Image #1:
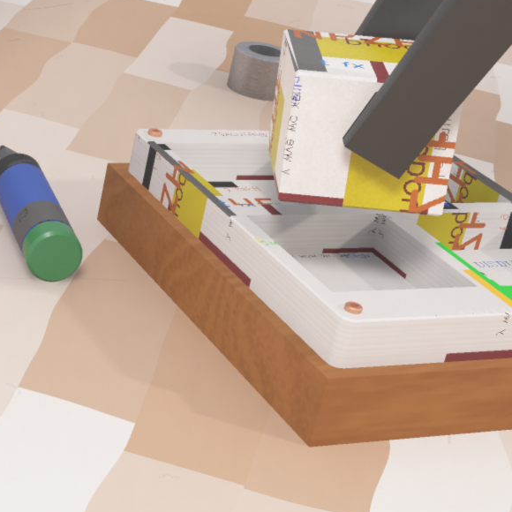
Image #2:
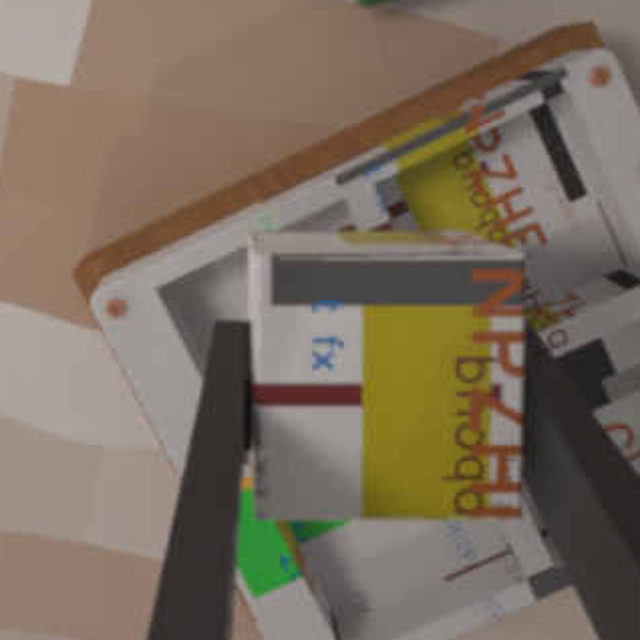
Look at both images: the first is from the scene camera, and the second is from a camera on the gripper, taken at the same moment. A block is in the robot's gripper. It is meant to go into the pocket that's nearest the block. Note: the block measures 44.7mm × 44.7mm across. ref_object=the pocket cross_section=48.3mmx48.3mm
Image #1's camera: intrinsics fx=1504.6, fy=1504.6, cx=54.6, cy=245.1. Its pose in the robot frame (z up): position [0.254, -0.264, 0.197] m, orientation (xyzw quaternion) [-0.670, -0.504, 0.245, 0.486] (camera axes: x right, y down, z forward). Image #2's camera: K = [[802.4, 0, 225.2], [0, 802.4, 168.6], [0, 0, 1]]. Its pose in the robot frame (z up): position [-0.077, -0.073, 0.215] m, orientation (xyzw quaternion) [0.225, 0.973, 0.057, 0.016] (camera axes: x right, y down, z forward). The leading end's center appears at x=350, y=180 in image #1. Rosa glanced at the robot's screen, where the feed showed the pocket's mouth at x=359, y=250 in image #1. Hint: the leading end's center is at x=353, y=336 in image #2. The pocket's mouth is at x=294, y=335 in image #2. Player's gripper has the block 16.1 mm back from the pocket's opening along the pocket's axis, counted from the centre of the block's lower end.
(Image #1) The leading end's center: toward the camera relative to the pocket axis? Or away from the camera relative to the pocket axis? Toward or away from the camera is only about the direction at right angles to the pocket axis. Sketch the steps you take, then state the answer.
Image #1: leading end at x=350, y=180, pocket at x=359, y=250
Image #2: leading end at x=353, y=336, pocket at x=294, y=335
Let g be the gap along the axis, d the offset away from image #1's camera, and s the offset to the right in image #1
s ≈ -7.4 mm
In image #1 it looks 18.6 mm out along the axis: 0.93 g + 0.37 d = 18.6
In image #2 it looks 12.1 mm across the axis (right is positive): 0.9 d - 0.43 s = 12.1
Solving: g = 16.1 mm, d = 9.9 mm
Answer: away
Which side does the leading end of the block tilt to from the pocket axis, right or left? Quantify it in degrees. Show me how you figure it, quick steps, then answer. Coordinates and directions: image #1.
Leading end at x=350, y=180
30 mm back along its center line: x=366, y=80
If it were straight, that would be at x=376, y=82
The difference has a component of 9.6 px left
At about 3.64 px/mm, that's 9.6 / 3.64 = 2.6 mm
Its back end leans asin(2.6 / 30) = 5° that way, so its leading end points right
Answer: right, 5°
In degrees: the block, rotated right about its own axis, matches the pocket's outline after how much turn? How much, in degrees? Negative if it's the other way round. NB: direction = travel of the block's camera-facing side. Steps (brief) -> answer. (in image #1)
Across its leading end, its midline runs from x=275, y=173 to x=425, y=187
Matched to the pocket, that would run from x=285, y=186 to x=412, y=175
So it's rolled about 26° left
Answer: 26
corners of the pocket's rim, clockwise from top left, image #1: x=245, y=215, x=382, y=213, x=478, y=286, x=332, y=292
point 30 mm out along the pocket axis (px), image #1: x=385, y=152
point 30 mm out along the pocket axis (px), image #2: x=306, y=385
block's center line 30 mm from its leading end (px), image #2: x=382, y=376
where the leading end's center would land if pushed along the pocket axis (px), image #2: x=343, y=313
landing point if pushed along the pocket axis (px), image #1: x=336, y=231
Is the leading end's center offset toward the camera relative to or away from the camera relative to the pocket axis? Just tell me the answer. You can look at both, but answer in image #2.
toward
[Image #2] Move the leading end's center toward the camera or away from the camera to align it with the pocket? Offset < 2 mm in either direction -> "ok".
ok
